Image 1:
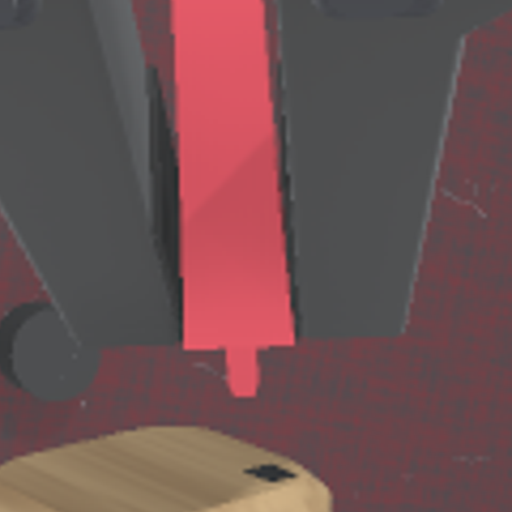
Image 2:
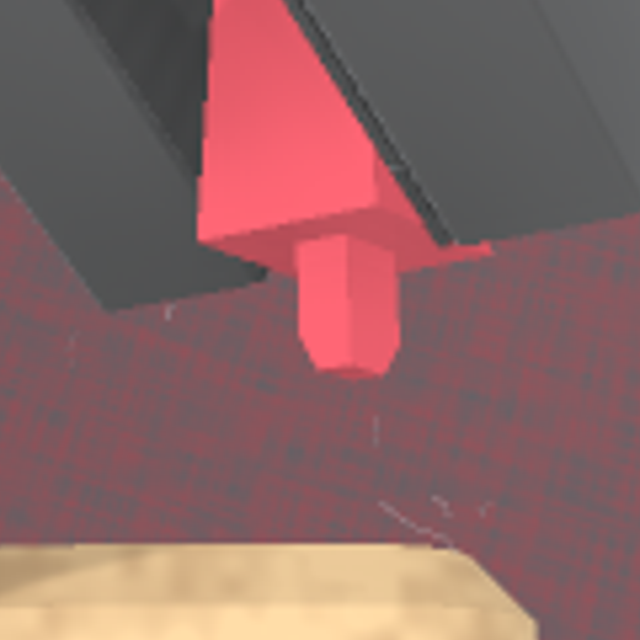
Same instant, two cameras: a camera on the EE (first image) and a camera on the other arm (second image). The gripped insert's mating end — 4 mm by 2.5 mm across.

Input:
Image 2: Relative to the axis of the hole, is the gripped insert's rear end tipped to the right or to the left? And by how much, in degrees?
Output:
0.1° right

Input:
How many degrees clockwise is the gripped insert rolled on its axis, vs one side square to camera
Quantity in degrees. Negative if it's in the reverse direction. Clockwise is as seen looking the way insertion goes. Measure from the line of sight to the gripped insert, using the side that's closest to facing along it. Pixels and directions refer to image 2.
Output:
32.2

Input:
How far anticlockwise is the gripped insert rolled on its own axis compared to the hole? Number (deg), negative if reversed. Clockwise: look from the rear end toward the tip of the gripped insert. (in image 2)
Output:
-36.2

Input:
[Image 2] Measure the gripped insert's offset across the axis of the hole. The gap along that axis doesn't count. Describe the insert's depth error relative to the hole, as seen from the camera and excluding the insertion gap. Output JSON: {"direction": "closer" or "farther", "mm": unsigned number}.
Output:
{"direction": "farther", "mm": 1.4}

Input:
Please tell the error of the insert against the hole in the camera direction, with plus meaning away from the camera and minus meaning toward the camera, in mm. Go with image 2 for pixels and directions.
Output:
+1.4 mm
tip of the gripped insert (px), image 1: [245, 392]
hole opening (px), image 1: [270, 473]
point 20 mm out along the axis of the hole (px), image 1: [256, 243]
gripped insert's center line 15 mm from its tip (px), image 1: [233, 216]
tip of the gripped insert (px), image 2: [351, 372]
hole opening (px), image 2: [390, 557]
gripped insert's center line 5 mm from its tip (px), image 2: [346, 250]
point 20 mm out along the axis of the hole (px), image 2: [365, 63]
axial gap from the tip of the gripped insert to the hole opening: 7.2 mm
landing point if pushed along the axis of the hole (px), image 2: [359, 562]
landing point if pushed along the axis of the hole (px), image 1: [250, 472]
